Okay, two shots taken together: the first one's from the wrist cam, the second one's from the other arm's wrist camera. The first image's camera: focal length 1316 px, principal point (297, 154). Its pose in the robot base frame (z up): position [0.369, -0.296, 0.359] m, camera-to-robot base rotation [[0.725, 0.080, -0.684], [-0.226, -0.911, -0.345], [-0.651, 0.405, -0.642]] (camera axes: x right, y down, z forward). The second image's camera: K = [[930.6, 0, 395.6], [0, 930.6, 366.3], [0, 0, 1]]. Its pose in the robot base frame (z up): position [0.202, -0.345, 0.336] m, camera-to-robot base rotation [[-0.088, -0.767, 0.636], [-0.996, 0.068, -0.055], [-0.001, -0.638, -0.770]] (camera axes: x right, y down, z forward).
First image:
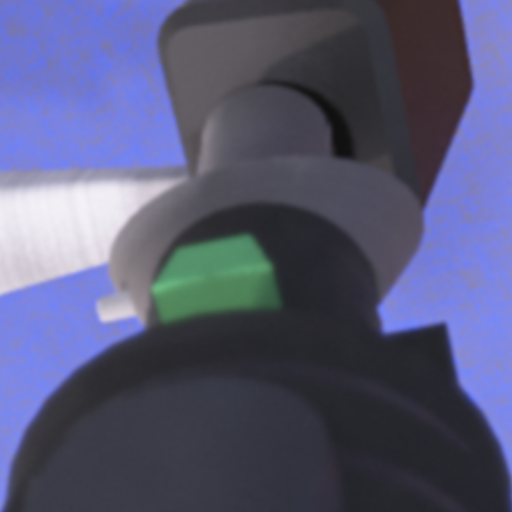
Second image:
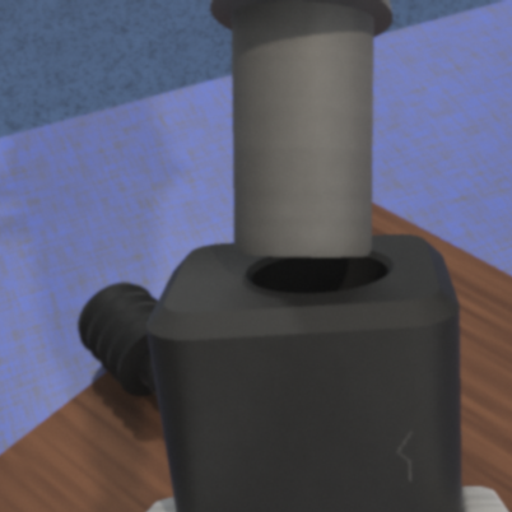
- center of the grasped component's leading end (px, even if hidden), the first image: (267, 142)
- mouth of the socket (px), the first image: (287, 147)
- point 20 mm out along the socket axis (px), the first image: (229, 230)
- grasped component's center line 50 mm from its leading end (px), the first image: (262, 430)
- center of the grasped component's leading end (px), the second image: (303, 254)
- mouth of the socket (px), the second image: (319, 268)
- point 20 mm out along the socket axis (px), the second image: (304, 66)
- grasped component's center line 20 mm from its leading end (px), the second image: (303, 49)
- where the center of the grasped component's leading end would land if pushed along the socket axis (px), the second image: (304, 273)
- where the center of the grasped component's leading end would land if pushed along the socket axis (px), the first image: (272, 135)
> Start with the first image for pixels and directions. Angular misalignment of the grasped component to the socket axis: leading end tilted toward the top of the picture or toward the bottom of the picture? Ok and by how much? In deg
0°
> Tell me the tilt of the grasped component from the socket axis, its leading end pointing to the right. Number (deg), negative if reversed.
-16
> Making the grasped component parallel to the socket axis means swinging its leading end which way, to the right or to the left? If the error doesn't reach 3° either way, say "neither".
right
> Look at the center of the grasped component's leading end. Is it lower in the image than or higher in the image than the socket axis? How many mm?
higher, 1.2 mm
